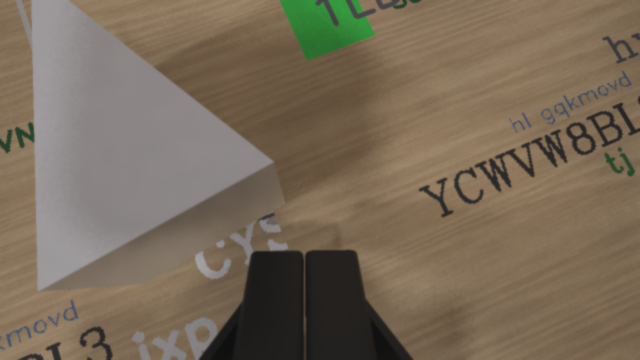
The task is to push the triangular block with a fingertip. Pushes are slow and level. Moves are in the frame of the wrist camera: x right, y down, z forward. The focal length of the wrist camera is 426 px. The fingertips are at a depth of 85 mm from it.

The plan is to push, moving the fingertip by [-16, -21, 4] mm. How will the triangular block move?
It slides, and turns counterclockwise by about 15° (seen from above).

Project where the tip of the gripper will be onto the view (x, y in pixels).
[228, 165]

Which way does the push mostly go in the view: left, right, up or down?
up

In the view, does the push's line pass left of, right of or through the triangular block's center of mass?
Right of it
